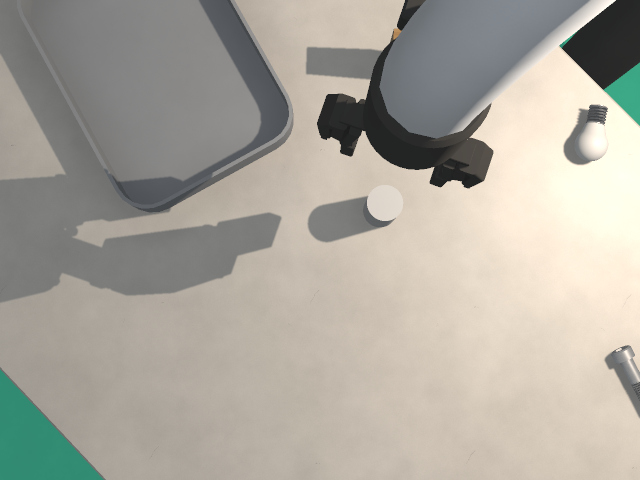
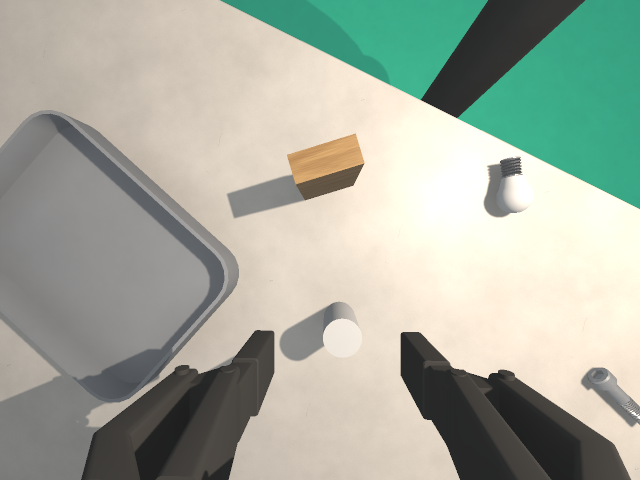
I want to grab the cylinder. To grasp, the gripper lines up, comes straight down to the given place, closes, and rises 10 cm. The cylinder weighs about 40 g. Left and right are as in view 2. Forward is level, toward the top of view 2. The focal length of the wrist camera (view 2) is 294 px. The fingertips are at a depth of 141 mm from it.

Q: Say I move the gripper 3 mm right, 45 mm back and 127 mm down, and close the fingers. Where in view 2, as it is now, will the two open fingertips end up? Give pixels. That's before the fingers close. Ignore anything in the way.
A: (302, 346) and (368, 347)

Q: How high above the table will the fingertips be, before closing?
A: 22 mm

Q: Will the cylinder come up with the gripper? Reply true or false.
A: false

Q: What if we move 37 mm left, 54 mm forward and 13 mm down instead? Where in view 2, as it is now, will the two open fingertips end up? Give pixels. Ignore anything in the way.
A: (208, 240) and (321, 240)

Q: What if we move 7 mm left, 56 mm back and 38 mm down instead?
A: (275, 419) and (373, 421)
